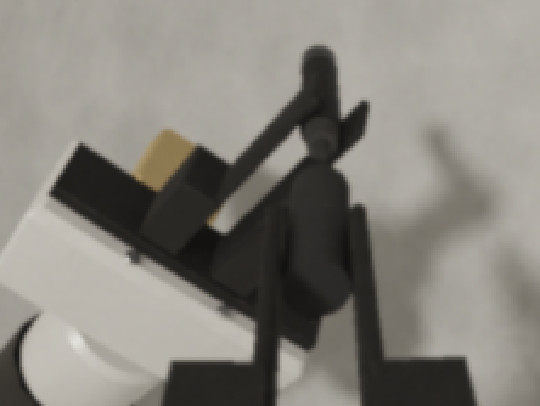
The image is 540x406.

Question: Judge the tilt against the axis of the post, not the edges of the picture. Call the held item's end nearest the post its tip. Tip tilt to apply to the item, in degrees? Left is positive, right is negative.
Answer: +2°
